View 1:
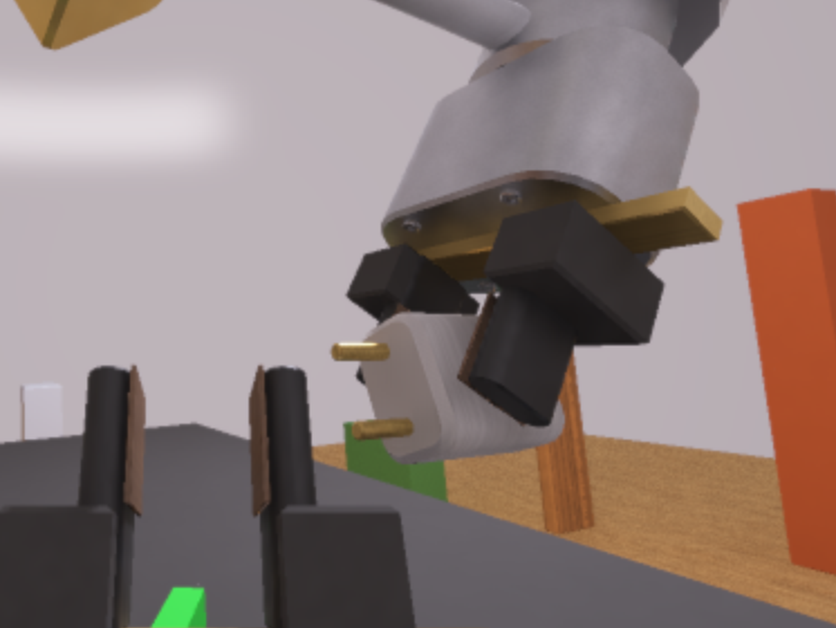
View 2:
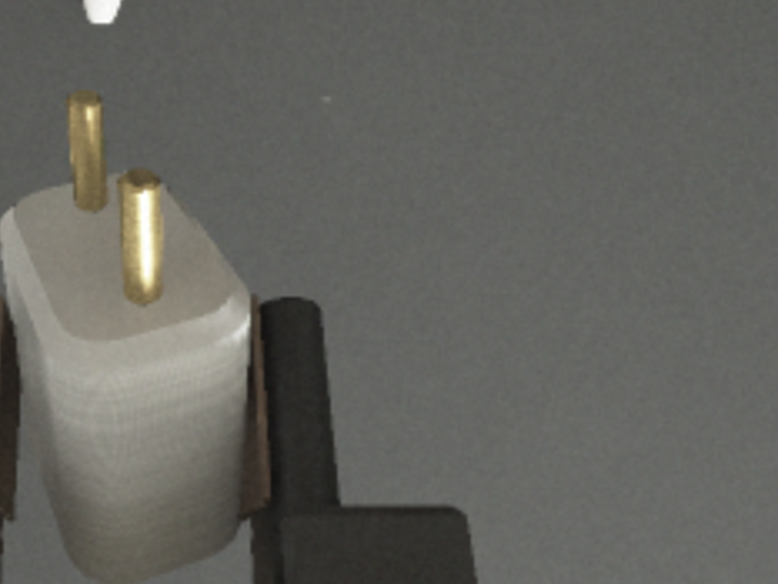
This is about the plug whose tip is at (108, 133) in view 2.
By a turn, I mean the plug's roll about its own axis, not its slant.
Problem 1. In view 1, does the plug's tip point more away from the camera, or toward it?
toward
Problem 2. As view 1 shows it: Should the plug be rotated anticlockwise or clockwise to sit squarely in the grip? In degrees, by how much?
20 degrees clockwise
